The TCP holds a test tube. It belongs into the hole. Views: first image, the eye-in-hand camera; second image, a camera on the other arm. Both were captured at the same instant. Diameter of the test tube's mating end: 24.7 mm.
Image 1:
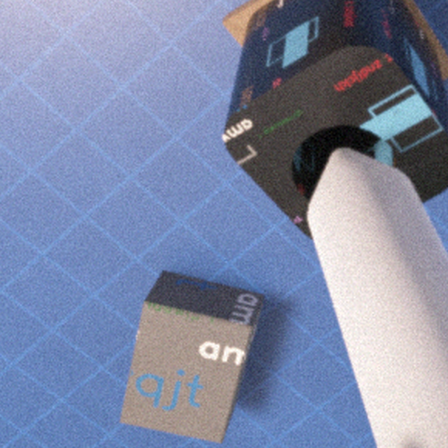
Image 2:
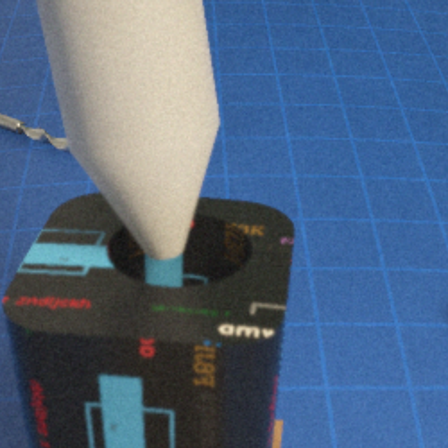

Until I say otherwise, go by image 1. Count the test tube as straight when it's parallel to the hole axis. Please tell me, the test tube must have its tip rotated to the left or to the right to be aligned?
To the right.

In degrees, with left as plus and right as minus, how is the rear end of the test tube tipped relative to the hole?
-11.6°
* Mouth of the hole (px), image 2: (179, 247)
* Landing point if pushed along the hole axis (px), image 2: (165, 255)
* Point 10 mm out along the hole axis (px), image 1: (345, 192)
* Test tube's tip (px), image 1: (342, 158)
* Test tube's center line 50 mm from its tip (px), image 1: (395, 287)

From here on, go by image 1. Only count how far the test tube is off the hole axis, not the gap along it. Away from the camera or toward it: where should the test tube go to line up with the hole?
Away from it

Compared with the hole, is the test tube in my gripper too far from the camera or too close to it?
It's too close to the camera.
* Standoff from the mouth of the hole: 0.8 mm
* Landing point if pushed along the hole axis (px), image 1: (342, 157)
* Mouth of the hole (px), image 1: (344, 169)
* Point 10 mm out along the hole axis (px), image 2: (179, 198)
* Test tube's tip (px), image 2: (165, 252)
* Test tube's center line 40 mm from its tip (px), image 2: (124, 29)

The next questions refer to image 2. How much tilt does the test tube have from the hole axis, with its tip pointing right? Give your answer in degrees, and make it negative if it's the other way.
+8.8

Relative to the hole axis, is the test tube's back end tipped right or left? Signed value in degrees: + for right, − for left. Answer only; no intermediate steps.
-8.8
